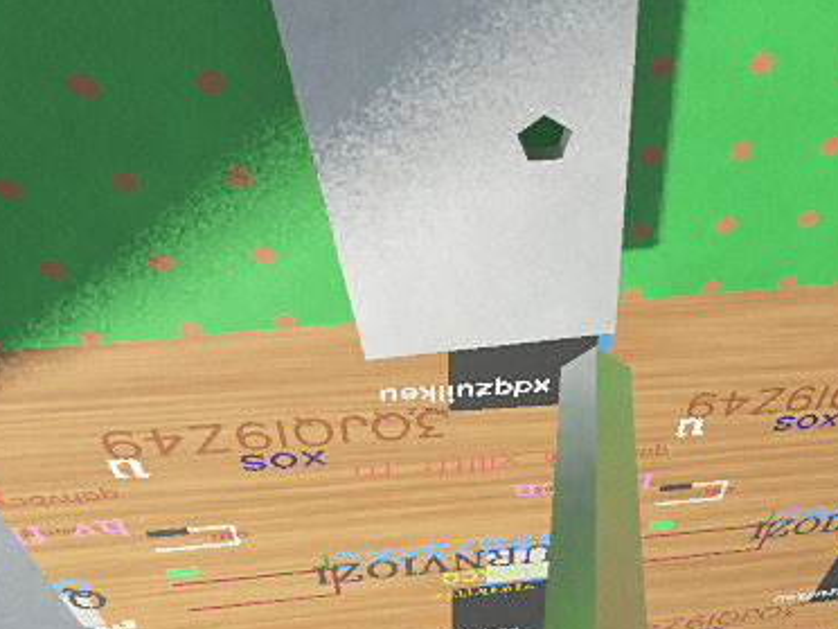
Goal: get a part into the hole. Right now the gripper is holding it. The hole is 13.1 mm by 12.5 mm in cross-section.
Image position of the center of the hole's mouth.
[544, 140]
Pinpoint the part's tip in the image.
[595, 377]
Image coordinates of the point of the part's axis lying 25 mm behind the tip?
[595, 464]
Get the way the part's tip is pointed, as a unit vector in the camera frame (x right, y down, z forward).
[-0.02, -0.54, 0.84]
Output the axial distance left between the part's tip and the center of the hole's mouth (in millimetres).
75.1
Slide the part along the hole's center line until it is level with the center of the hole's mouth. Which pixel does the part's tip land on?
[538, 127]
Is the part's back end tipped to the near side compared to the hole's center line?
yes
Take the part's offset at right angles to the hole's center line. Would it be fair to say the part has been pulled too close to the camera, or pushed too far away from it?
pulled
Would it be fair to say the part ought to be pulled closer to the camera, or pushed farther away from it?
pushed
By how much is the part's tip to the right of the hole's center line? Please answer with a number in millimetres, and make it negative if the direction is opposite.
-0.7
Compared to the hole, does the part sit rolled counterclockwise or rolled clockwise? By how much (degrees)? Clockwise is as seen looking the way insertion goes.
0°
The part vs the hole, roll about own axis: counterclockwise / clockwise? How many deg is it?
0°
